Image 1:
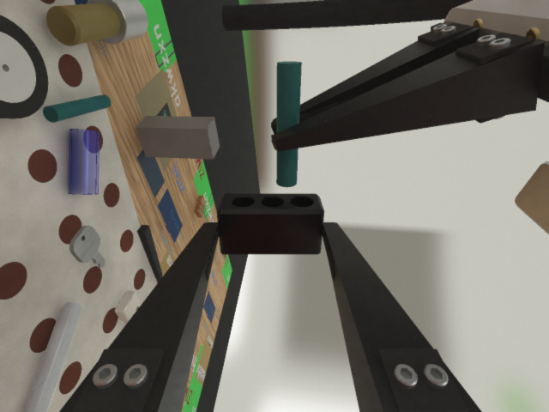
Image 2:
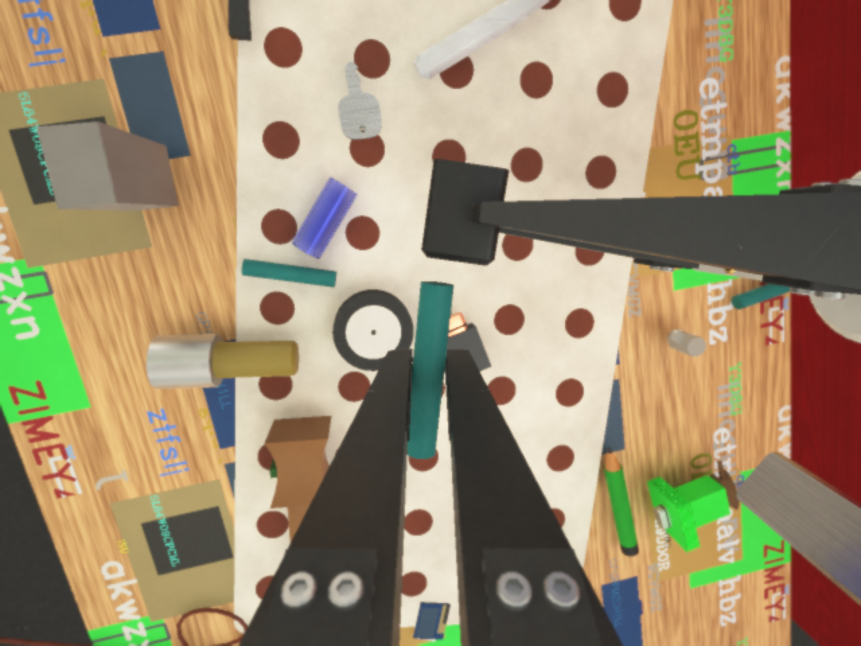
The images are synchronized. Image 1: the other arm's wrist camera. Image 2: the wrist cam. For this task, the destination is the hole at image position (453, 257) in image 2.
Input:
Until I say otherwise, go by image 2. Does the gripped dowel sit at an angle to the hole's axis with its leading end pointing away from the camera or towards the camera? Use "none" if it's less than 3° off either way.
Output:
none

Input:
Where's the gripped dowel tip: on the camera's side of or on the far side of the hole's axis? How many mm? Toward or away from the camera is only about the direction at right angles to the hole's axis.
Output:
camera's side, 8 mm

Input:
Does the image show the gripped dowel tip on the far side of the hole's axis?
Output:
no

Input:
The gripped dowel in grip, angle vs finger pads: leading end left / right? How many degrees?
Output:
right, 6°

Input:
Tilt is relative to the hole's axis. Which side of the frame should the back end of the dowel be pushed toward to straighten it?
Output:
Left

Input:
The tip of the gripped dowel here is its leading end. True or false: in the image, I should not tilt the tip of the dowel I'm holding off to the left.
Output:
True
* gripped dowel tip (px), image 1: (286, 182)
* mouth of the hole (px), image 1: (272, 201)
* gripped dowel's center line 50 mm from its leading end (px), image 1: (288, 81)
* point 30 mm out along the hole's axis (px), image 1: (272, 145)
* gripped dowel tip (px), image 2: (437, 283)
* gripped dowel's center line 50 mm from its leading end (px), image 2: (422, 430)
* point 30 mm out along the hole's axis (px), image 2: (440, 344)
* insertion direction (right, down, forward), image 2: [0.14, -0.98, -0.16]
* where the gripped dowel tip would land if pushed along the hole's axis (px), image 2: (441, 256)
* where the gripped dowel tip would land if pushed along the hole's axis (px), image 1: (286, 197)
